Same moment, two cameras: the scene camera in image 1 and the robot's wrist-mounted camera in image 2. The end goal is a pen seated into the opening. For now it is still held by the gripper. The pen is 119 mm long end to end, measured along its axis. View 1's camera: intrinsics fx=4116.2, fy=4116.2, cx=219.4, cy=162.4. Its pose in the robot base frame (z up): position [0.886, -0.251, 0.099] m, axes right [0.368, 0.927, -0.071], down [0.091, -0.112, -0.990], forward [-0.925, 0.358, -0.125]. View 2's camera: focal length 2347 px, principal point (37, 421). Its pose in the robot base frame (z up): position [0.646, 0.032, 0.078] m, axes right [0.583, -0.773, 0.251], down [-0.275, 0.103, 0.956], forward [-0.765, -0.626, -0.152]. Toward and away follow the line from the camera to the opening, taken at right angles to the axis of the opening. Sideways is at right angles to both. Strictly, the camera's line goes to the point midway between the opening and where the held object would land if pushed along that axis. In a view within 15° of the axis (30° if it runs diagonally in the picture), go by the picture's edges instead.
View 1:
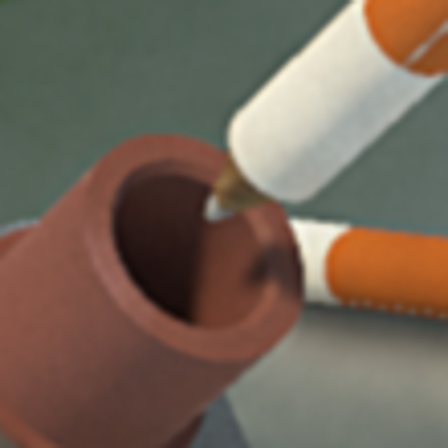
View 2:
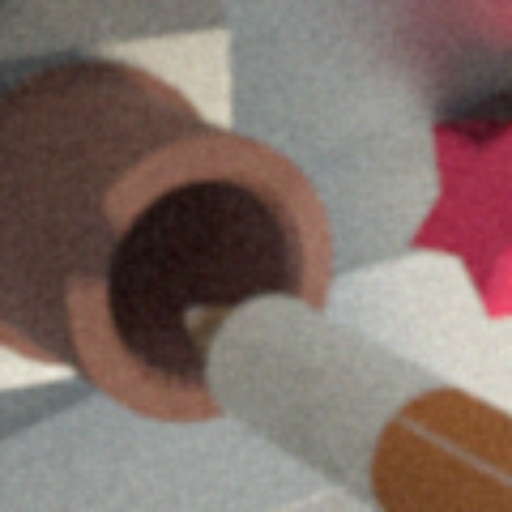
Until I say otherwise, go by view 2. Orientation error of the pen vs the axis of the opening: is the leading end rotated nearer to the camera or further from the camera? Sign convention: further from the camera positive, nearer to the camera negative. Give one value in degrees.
0.2

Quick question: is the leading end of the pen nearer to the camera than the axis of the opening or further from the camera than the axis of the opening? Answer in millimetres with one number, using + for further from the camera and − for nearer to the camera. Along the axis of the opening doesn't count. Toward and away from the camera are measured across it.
-0.4

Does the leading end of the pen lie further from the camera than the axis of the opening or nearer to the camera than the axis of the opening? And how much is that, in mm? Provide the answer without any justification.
Nearer, 0.4 mm

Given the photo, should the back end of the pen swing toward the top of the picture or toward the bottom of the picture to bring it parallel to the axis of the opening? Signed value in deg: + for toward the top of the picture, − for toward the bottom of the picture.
-0.1
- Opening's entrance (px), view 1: (195, 245)
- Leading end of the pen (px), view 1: (210, 215)
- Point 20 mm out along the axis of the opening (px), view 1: (297, 150)
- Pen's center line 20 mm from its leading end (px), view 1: (313, 119)
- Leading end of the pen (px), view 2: (190, 316)
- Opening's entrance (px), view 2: (204, 281)
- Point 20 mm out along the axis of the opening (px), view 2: (322, 347)
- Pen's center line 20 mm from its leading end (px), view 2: (308, 385)
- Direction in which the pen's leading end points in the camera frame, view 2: [-0.41, -0.31, 0.86]
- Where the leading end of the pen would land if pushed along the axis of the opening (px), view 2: (182, 311)
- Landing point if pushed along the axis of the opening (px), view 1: (203, 222)
